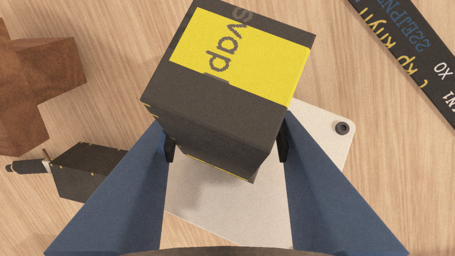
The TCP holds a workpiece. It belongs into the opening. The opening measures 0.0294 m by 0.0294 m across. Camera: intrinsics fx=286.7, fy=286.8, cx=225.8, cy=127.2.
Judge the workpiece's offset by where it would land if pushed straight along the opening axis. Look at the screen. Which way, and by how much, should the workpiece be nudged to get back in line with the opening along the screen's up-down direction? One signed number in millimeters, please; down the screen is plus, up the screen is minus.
-0.9 mm
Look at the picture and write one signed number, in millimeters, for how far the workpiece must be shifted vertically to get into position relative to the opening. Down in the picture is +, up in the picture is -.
-0.9 mm
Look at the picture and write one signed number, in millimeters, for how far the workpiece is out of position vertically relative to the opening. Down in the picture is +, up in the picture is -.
+0.9 mm
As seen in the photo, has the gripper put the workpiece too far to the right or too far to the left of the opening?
It has put it too far to the left.
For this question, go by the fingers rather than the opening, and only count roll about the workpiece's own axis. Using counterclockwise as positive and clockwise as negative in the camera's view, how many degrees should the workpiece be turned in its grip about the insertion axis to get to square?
+23°
